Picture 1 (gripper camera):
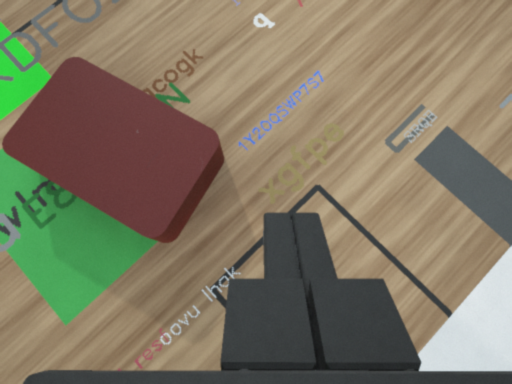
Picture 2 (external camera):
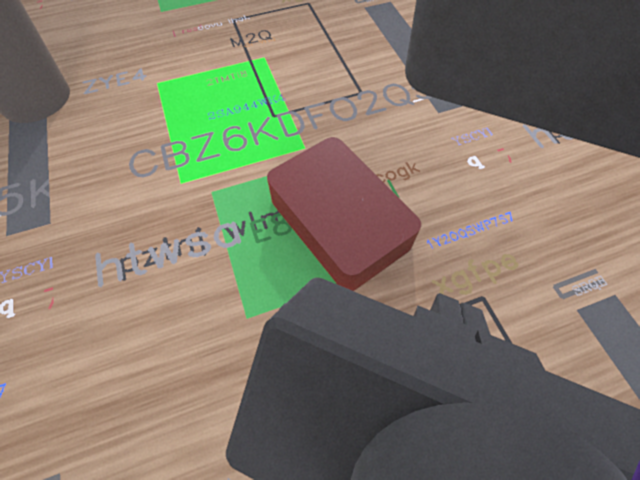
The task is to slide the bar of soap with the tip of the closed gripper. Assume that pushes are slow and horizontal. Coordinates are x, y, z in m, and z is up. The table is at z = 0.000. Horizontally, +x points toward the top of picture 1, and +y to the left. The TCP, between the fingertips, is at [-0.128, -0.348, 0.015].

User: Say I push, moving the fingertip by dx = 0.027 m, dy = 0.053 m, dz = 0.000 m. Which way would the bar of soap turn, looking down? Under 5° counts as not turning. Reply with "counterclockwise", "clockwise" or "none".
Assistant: none

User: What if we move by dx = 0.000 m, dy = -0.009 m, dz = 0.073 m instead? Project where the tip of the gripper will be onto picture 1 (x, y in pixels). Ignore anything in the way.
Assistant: [358, 187]

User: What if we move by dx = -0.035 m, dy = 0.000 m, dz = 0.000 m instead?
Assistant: [292, 313]

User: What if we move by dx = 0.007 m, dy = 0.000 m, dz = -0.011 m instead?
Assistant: [288, 215]

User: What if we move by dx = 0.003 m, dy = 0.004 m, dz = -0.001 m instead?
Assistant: [281, 221]

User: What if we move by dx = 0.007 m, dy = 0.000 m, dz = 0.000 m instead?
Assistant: [290, 212]
